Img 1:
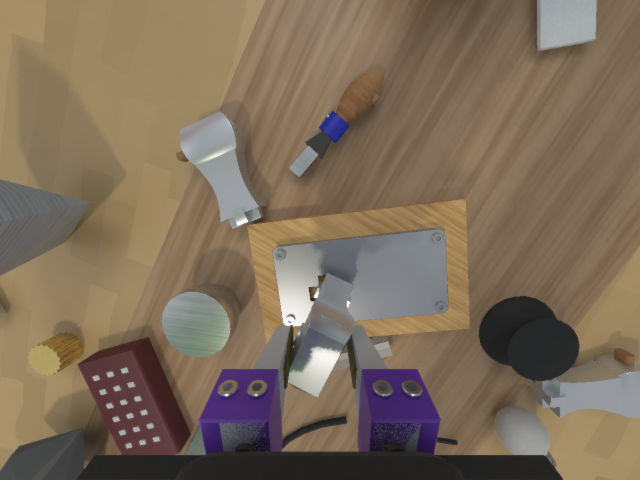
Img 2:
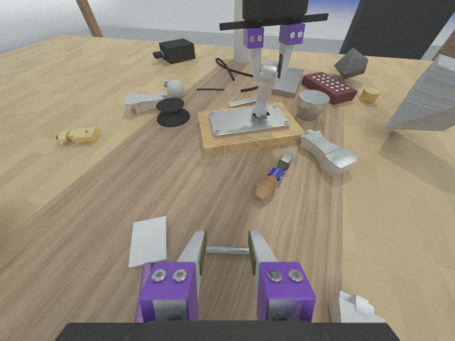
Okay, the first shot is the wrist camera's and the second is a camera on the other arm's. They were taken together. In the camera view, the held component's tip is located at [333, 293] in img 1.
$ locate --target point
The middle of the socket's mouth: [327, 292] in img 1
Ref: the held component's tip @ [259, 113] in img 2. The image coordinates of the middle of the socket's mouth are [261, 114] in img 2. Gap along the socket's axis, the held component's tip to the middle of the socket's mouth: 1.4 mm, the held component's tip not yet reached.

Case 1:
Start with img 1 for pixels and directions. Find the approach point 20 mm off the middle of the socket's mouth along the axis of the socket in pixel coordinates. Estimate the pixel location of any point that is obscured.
[327, 305]
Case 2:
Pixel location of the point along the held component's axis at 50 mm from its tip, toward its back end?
[320, 338]
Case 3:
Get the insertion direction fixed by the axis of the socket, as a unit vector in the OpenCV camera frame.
[0.05, -0.16, 0.98]
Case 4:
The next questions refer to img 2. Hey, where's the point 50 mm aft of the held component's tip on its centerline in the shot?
[268, 77]
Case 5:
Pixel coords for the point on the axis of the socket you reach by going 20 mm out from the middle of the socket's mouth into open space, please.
[263, 101]
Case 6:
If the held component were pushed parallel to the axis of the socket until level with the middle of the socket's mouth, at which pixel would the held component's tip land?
[258, 114]
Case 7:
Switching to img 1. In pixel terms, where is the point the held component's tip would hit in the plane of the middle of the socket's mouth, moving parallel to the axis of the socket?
[333, 292]
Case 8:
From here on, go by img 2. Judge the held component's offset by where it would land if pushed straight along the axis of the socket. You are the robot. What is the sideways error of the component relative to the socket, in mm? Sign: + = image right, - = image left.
-3.6 mm
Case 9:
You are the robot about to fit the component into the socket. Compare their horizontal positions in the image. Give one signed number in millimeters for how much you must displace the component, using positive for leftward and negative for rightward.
-3.6 mm
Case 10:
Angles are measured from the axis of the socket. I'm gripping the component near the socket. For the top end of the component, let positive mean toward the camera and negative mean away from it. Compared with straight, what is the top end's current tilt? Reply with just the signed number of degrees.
-5
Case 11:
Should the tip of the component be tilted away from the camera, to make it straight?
Yes
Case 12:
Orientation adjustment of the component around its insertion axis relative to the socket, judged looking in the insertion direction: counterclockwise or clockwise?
counterclockwise
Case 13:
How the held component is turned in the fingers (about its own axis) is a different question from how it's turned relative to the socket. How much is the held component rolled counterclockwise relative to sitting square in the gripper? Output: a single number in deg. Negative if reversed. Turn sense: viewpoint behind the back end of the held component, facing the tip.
-23
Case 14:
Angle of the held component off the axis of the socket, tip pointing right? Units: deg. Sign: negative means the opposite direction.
-6
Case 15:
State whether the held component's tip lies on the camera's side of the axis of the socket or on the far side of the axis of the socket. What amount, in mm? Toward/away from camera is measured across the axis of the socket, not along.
Camera's side, 1.3 mm
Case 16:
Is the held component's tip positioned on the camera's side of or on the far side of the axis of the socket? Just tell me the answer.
Camera's side
